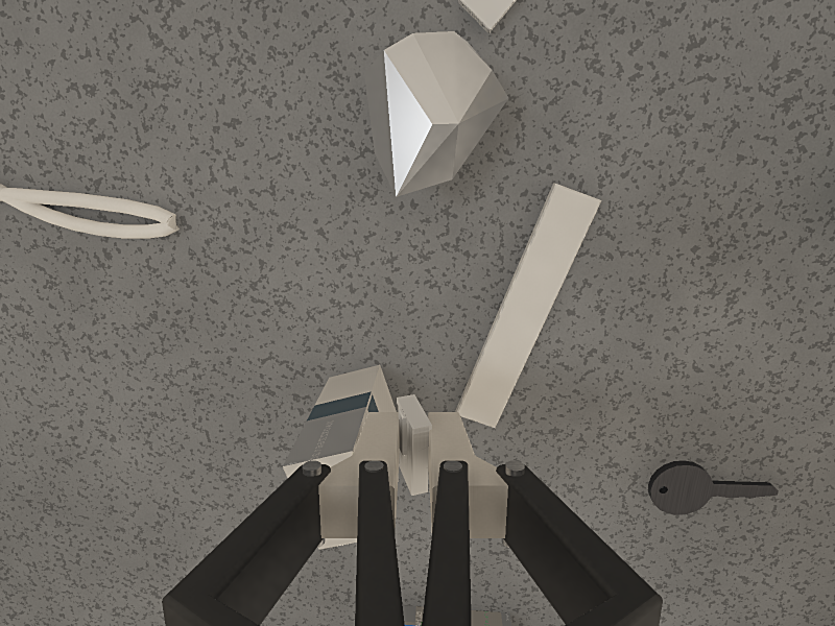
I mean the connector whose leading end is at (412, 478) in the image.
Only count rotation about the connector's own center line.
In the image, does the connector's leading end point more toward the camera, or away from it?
Away
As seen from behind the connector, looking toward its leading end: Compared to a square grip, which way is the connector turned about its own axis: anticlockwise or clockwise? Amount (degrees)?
Anticlockwise, 18°
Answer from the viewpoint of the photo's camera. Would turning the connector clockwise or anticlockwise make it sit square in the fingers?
Clockwise
